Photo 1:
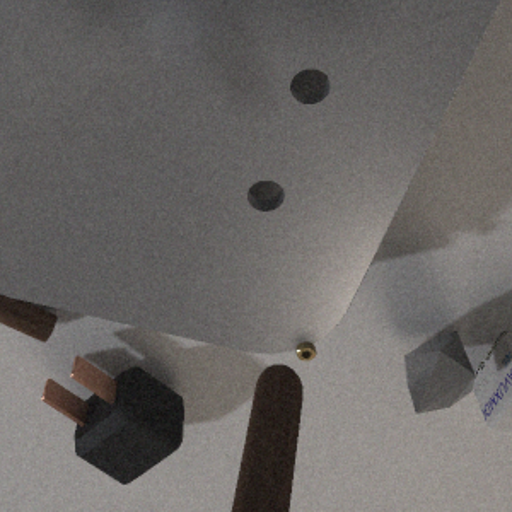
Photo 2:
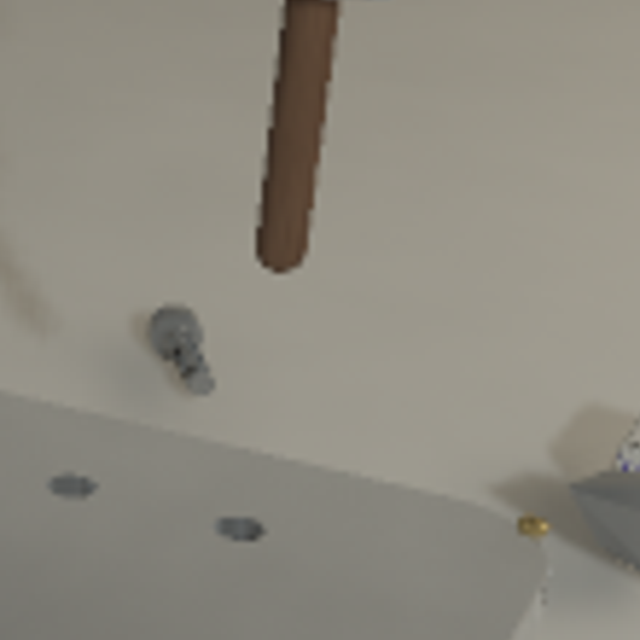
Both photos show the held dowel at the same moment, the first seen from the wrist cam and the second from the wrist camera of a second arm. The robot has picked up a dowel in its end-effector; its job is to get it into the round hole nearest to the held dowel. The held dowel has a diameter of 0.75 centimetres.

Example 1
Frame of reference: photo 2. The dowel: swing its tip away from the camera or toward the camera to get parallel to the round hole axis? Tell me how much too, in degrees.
Toward, 12.8 deg
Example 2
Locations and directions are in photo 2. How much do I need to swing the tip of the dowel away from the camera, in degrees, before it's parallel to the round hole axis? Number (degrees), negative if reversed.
-12.8
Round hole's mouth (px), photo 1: (265, 196)
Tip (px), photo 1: (282, 371)
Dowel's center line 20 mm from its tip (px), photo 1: (262, 497)
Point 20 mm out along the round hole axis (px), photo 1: (272, 262)
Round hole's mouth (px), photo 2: (239, 528)
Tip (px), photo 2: (278, 268)
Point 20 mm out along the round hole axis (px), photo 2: (253, 411)
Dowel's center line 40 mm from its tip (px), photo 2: (310, 16)
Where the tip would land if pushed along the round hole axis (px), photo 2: (246, 529)
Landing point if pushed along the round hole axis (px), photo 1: (265, 200)
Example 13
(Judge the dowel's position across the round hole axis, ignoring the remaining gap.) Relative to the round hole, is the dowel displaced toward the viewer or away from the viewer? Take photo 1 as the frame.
Away from the viewer
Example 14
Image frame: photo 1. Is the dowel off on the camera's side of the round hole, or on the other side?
the other side
